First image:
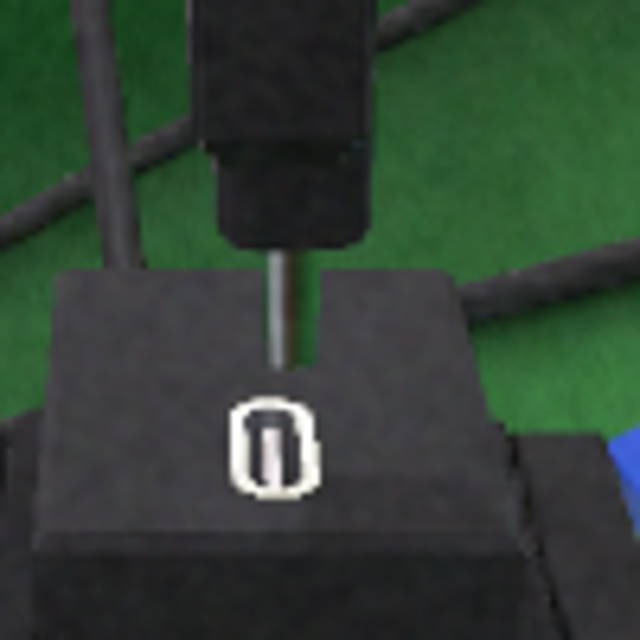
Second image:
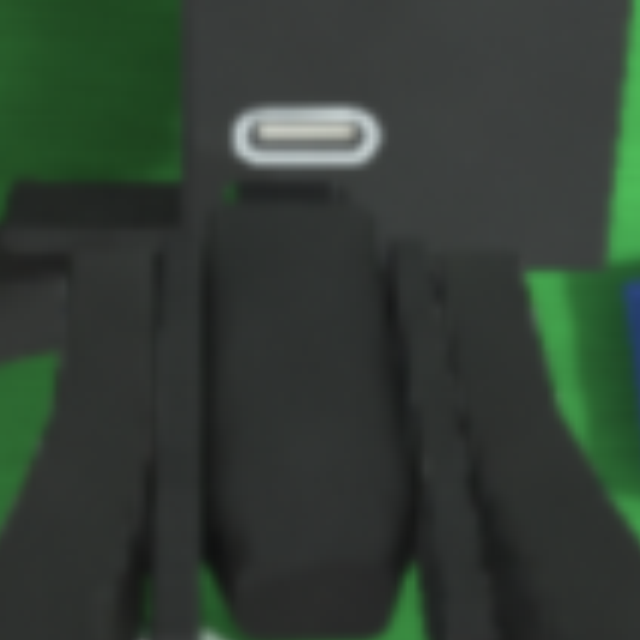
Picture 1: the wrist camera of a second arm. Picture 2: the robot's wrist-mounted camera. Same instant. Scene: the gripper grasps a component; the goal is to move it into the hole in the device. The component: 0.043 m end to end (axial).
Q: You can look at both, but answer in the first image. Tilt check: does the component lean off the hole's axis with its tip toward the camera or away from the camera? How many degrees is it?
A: 0.2° away
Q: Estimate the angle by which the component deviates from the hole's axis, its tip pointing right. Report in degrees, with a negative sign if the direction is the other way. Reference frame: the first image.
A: 1.1
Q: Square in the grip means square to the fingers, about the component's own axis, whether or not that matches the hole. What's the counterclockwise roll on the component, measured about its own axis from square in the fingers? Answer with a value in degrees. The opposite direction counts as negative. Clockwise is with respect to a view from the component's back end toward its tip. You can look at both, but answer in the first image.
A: 0.0
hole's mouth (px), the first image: (273,447)
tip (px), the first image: (288,335)
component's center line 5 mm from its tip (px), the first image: (289,242)
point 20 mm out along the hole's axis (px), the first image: (282,79)
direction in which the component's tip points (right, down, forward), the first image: [0.02, 0.90, 0.44]
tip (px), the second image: (285,194)
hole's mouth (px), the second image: (306,136)
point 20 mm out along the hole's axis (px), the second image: (319,287)
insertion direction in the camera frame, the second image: [-0.02, -0.47, 0.88]
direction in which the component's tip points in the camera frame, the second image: [-0.02, -0.45, 0.89]
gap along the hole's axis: 7 mm
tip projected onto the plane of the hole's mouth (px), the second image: (281,143)
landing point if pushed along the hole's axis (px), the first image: (285,464)
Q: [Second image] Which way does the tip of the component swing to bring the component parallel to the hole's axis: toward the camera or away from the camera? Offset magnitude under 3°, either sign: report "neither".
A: neither
